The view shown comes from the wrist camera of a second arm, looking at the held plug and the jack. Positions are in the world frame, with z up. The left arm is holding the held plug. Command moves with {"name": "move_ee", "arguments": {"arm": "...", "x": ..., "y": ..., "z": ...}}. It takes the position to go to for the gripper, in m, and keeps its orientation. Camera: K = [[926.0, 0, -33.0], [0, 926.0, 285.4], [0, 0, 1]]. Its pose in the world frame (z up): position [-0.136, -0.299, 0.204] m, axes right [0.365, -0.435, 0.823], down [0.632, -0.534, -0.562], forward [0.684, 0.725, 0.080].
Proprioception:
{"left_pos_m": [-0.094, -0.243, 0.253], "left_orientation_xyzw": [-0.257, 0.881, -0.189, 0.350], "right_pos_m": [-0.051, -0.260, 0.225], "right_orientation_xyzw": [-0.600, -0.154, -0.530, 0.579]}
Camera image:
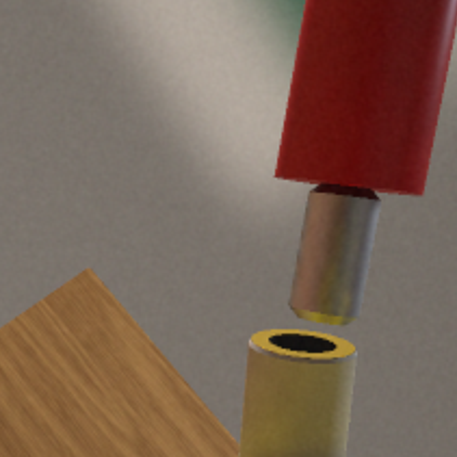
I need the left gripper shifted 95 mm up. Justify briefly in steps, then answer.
Now at [-0.094, -0.243, 0.253]
Move by [0.000, 0.000, 0.095]
x: -0.094 + 0.000 = -0.094
y: -0.243 + 0.000 = -0.243
z: 0.253 + 0.095 = 0.348
Answer: {"name": "move_ee", "arguments": {"arm": "left", "x": -0.094, "y": -0.243, "z": 0.348}}
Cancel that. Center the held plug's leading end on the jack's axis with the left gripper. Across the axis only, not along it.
{"name": "move_ee", "arguments": {"arm": "left", "x": -0.089, "y": -0.237, "z": 0.256}}
